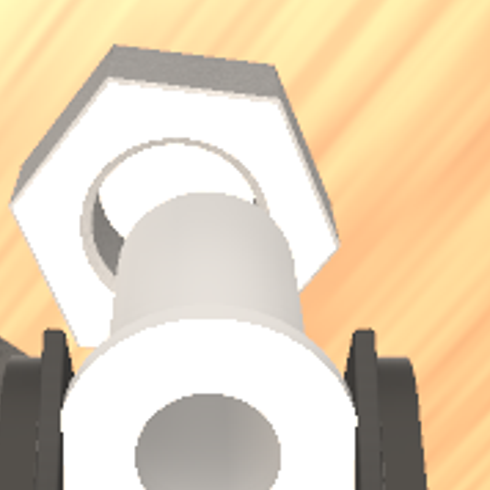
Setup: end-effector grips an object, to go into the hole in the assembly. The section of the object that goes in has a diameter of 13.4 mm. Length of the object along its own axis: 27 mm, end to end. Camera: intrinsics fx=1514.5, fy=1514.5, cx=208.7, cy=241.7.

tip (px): [206, 274]
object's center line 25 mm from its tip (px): [207, 439]
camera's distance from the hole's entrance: 12.5 cm
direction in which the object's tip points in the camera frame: [-0.01, -0.38, 0.93]
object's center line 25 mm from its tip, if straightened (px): [208, 438]
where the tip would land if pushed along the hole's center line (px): [205, 220]
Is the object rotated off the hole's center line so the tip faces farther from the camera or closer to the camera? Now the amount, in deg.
closer, 0.2 deg
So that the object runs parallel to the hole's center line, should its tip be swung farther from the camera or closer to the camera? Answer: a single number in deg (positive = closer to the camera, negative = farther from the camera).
-0.2
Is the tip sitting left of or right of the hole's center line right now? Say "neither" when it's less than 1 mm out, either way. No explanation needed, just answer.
right
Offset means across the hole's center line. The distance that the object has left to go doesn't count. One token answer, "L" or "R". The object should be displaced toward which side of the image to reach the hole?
L
